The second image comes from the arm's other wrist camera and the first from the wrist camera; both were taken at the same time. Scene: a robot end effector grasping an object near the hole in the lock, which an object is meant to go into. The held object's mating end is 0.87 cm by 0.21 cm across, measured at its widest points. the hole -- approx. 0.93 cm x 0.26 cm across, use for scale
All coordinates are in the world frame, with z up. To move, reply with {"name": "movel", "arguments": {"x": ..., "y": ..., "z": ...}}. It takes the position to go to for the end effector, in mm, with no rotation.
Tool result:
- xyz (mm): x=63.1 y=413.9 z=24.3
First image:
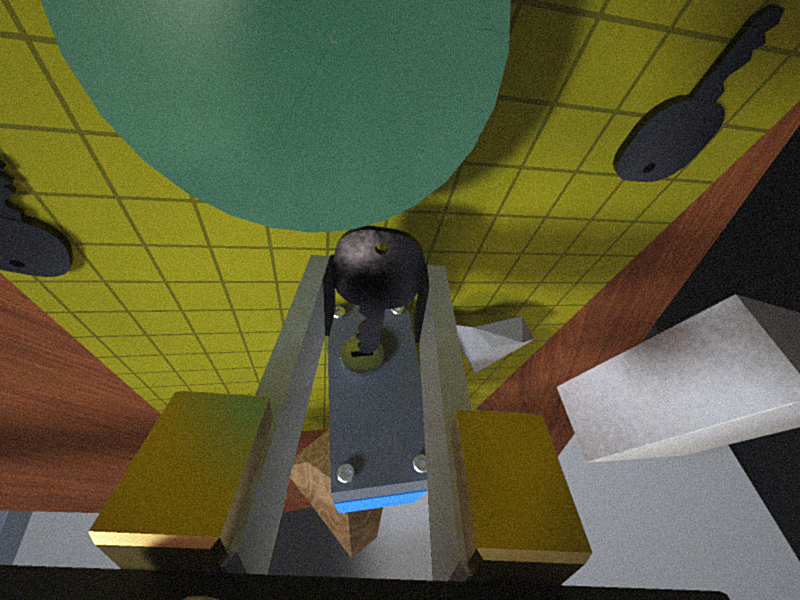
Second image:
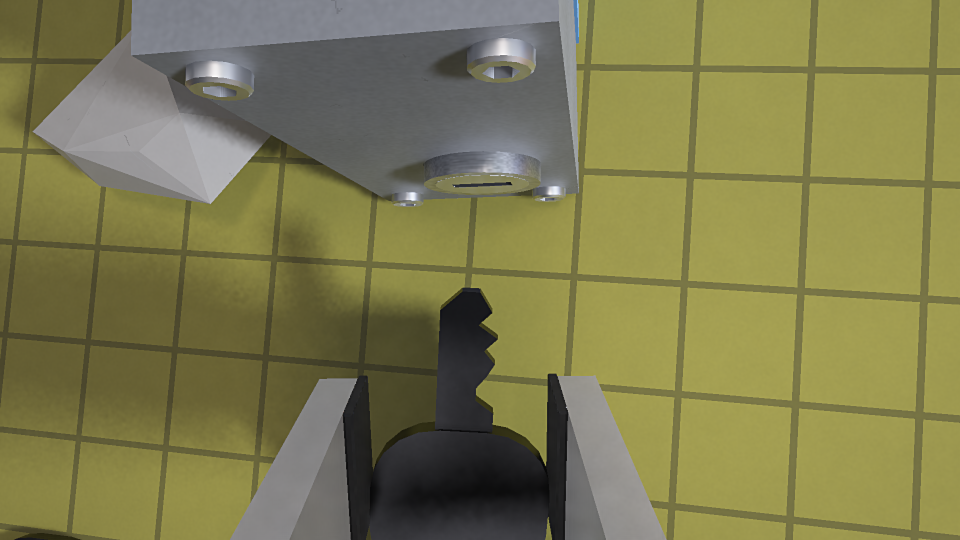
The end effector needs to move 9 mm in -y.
{"name": "movel", "arguments": {"x": 63.1, "y": 404.9, "z": 24.3}}
